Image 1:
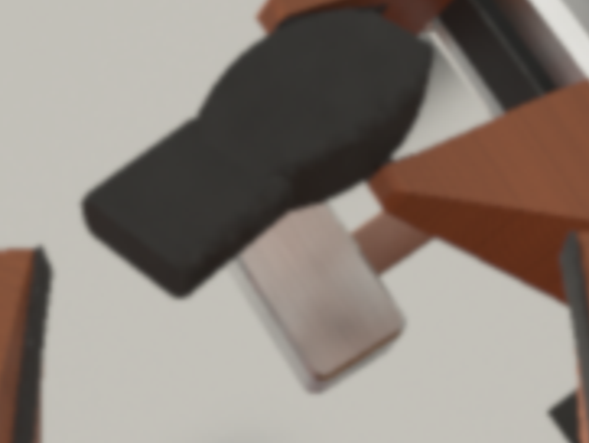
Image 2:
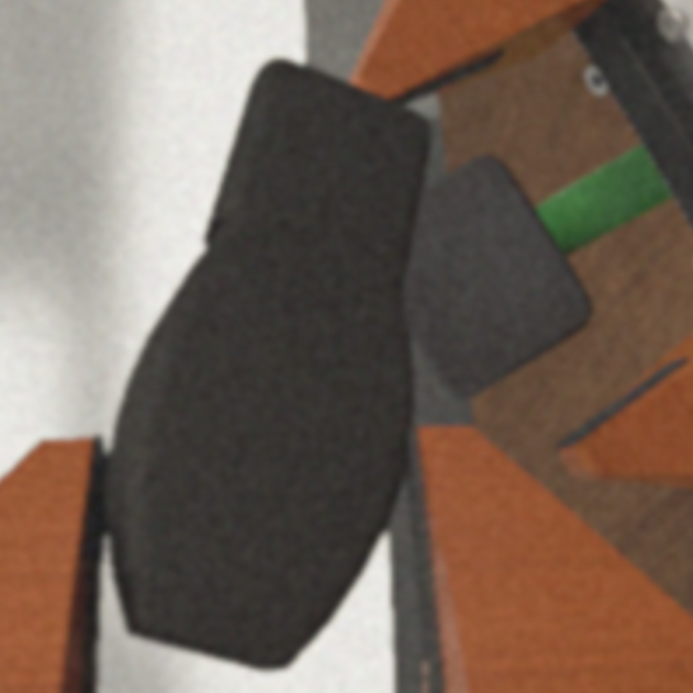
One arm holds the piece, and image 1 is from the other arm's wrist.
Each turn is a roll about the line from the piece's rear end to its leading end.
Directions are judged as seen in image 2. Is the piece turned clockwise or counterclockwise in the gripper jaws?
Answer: Clockwise

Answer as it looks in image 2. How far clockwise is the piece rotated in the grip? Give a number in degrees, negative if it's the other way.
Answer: 19.5

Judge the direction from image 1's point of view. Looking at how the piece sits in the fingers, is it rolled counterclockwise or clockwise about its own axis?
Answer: Counterclockwise
